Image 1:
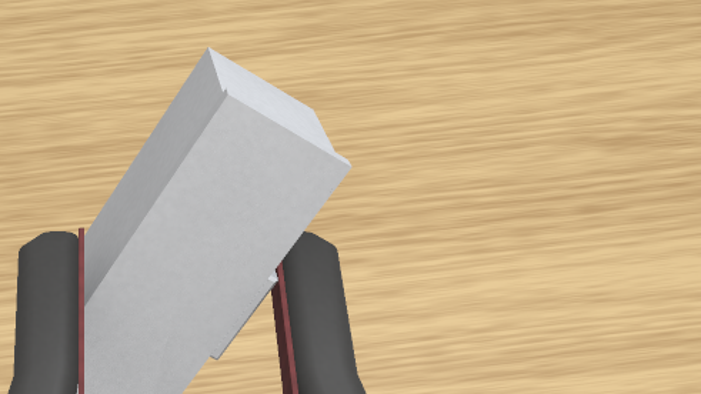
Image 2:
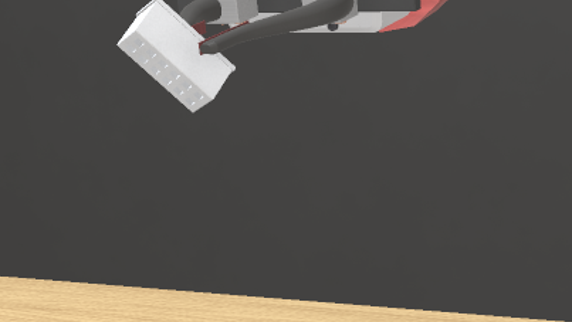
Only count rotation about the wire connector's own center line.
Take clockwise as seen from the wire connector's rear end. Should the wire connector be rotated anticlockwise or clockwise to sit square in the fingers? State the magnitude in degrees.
31° anticlockwise
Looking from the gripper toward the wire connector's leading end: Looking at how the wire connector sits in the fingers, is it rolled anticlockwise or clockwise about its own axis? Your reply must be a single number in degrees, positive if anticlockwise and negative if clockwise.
-31
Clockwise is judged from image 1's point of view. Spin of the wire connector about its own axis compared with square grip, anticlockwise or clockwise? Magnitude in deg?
31° clockwise
